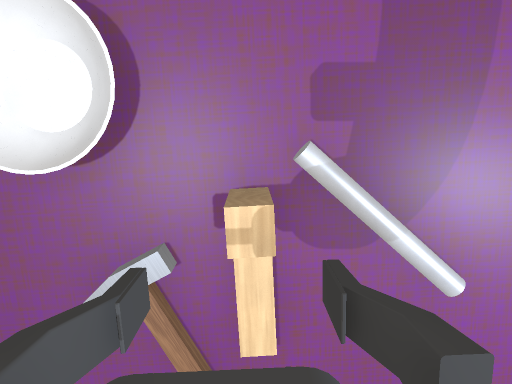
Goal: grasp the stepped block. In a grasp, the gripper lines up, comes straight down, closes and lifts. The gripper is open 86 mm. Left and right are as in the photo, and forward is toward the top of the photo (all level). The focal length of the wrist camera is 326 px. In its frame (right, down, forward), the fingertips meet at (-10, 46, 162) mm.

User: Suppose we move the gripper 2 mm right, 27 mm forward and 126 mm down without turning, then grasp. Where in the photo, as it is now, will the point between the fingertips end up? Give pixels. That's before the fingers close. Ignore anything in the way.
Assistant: (243, 187)

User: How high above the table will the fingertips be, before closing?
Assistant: 15 mm

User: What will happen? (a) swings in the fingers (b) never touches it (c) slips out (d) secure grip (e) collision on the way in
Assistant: d

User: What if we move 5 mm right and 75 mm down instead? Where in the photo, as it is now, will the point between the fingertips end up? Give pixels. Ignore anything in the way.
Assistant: (246, 236)

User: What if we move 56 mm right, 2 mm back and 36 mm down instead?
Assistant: (330, 259)

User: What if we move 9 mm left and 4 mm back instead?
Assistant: (218, 292)

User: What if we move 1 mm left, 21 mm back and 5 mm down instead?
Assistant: (235, 317)
